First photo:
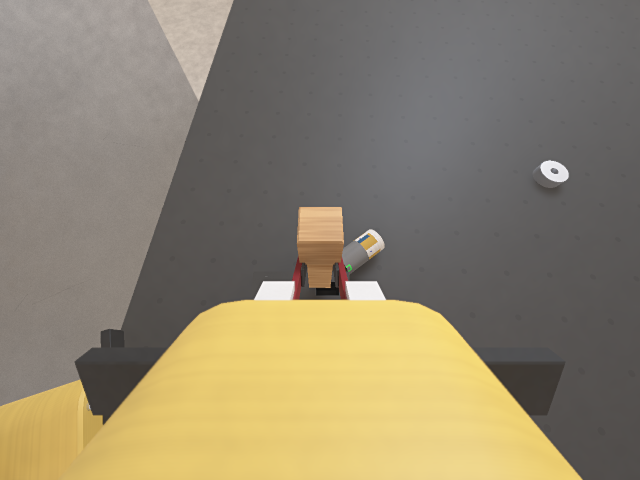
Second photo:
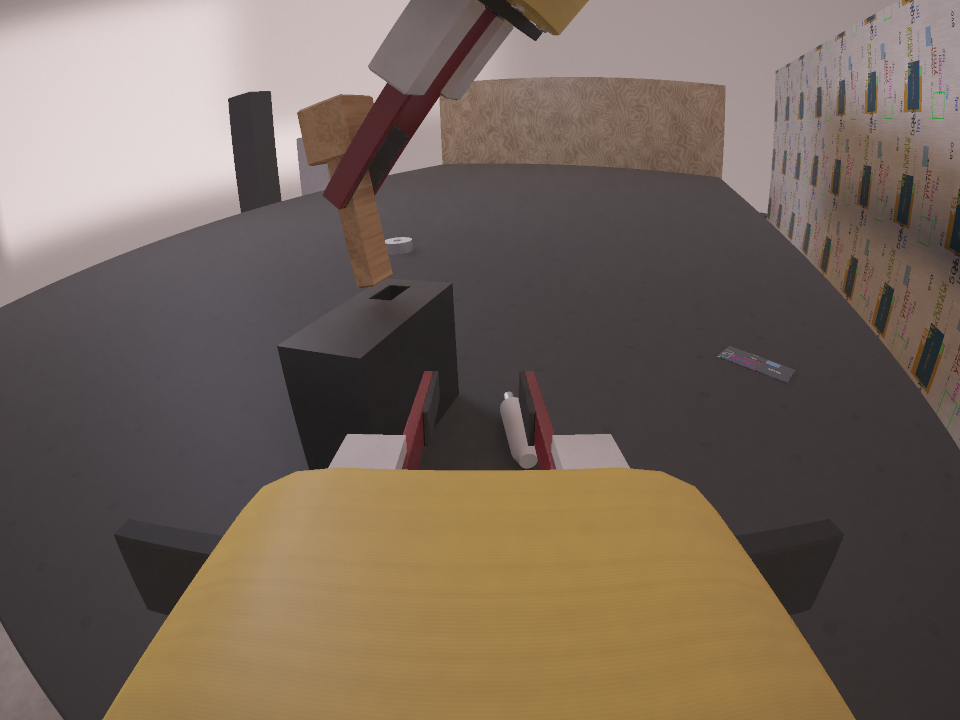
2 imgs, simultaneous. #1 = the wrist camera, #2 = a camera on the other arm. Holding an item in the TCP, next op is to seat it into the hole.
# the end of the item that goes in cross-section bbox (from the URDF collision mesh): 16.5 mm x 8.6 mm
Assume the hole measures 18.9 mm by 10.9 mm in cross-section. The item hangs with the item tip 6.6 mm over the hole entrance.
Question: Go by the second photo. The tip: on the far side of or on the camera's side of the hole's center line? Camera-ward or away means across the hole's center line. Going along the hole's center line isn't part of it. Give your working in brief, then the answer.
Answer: Tip at (375, 282), hole at (390, 292)
Gap along the axis ≈ 6.6 mm
Pushed straight in, it lands at (377, 296)
Its miss has a component of 2.5 px towards the camera
Scale that way ≈ 0.71 px/mm
Offset = 2.5 / 0.71 = 3.5 mm
Answer: camera's side

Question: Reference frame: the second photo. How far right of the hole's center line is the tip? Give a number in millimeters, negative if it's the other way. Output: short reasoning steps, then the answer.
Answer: Tip at (375, 282), hole at (390, 292)
Gap along the axis ≈ 6.6 mm
Pushed straight in, it lands at (377, 296)
Its miss has a component of 13.0 px left
Scale that way ≈ 2.23 px/mm
Offset = 13.0 / 2.23 = 5.8 mm
Answer: -5.8

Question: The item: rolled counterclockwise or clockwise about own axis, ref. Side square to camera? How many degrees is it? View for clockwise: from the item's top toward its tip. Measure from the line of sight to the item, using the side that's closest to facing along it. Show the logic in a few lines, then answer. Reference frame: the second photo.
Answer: Across its tip, its midline runs from (369, 282) to (382, 281)
Square to the camera, that would run from (368, 284) to (383, 280)
So it's rolled about 35° clockwise
Answer: clockwise, 35°

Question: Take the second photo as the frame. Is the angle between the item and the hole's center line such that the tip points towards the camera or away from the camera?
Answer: towards

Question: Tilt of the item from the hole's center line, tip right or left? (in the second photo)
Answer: right
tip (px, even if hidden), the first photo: (319, 283)
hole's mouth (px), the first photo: (327, 288)
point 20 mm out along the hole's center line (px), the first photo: (327, 283)
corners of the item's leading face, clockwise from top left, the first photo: (310, 279), (328, 279), (328, 287), (310, 286)
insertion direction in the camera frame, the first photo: [0.00, 0.39, 0.92]
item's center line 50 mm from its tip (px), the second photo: (349, 170)
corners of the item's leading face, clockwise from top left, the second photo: (361, 288), (378, 278), (390, 276), (373, 286)
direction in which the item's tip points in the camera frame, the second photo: [0.18, 0.90, 0.38]
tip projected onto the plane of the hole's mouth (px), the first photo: (319, 284)

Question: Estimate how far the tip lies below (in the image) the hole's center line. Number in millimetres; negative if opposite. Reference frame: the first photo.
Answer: -3.0
